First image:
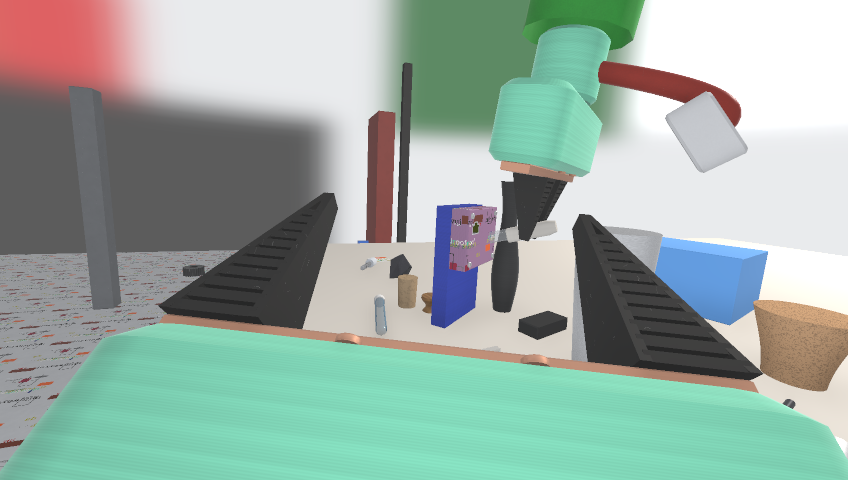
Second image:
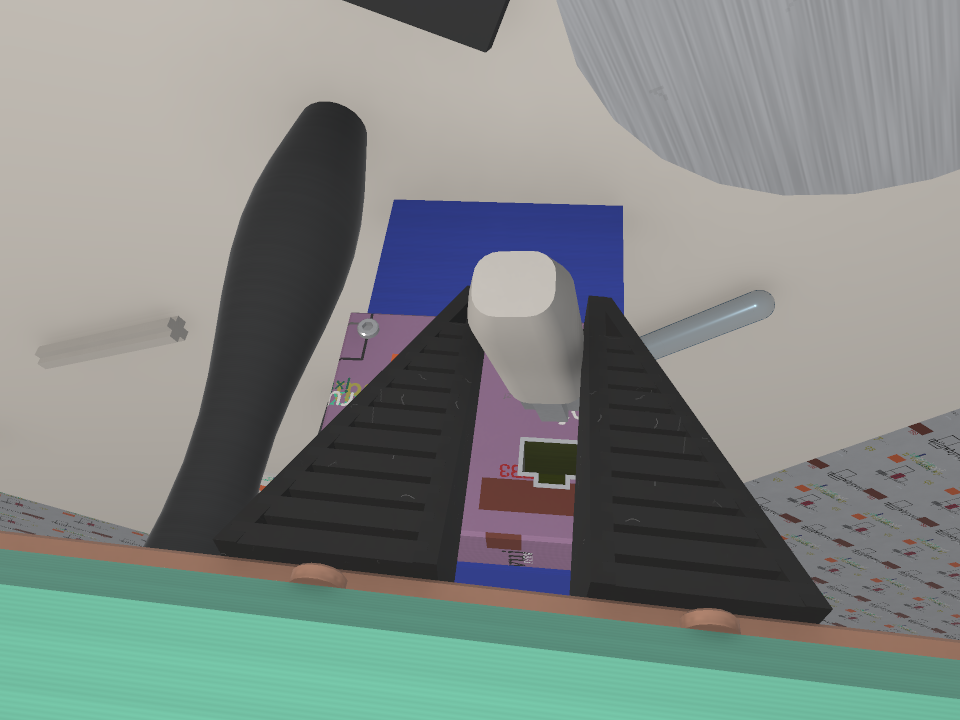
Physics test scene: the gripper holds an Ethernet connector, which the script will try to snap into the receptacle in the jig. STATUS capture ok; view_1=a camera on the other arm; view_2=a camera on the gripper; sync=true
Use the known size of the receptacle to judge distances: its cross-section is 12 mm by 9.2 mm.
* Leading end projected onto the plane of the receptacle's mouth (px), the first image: (475, 236)
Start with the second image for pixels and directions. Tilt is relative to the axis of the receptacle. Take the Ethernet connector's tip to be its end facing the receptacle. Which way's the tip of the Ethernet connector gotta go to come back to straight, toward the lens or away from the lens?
Toward
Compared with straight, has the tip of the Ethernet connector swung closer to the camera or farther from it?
farther
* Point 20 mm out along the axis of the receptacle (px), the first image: (498, 231)
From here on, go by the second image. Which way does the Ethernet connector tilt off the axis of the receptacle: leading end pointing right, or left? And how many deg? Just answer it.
Right, 6°
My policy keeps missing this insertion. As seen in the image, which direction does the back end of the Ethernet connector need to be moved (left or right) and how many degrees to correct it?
Right, 6 degrees
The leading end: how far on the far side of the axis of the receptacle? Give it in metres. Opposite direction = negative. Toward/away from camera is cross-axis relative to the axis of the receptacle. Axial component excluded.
0.0067
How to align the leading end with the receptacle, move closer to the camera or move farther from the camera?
Closer
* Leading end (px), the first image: (490, 238)
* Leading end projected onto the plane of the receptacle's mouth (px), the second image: (554, 429)
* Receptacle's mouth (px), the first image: (475, 229)
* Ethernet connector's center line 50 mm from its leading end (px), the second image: (516, 292)
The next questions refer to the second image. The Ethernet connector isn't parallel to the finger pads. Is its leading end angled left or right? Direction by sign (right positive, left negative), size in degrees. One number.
9
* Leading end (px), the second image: (556, 393)
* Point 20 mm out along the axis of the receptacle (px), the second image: (555, 407)
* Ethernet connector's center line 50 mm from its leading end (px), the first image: (552, 226)
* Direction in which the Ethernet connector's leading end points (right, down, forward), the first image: [-0.88, 0.19, 0.44]
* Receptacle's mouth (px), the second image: (552, 458)
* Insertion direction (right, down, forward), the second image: [0.06, 0.56, 0.83]
